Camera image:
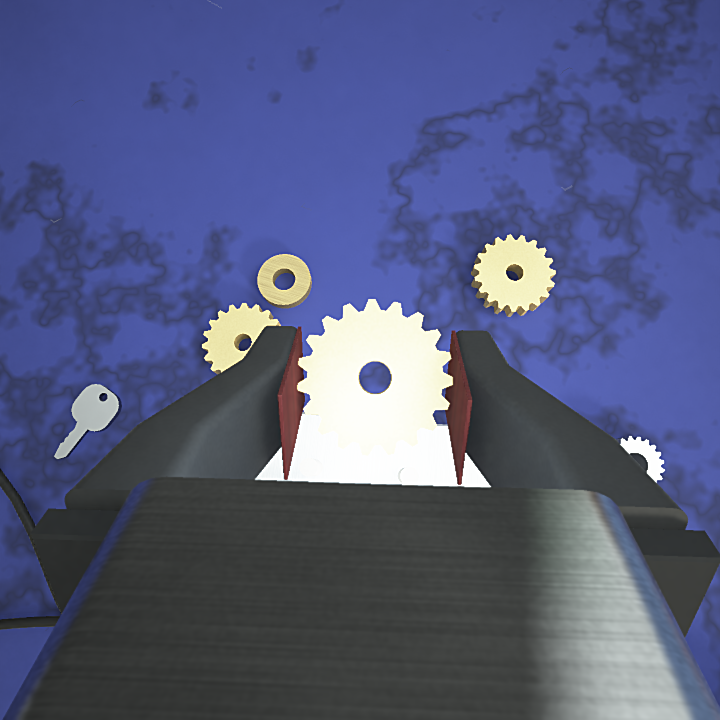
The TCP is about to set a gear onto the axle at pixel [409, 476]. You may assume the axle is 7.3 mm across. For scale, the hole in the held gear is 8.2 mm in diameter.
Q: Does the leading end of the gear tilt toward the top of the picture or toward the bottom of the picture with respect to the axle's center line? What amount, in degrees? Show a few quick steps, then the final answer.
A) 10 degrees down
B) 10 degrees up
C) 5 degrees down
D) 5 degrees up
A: Leading end at x=375, y=377
10 mm back along its center line: x=375, y=377
If it were straight, that would be at x=375, y=370
The difference has a component of 7.2 px toward the bottom of the picture
At about 4.17 px/mm, that's 7.2 / 4.17 = 1.7 mm
Its rear end leans asin(1.7 / 10) = 10° that way, so its leading end points toward the top of the picture
So: B

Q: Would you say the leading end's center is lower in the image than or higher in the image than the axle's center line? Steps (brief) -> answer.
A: Leading end at x=375, y=377, axle at x=409, y=476
Gap along the axis ≈ 86.8 mm
Pushed straight on, it lands at x=374, y=412
Its miss has a component of 63.4 px toward the top of the picture
Scale that way ≈ 2.52 px/mm
Offset = 63.4 / 2.52 = 25.2 mm
So: Higher
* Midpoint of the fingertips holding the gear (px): x=375, y=366
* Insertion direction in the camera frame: [0.02, 0.20, 0.98]
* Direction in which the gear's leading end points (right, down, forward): [0.03, 0.02, 1.00]
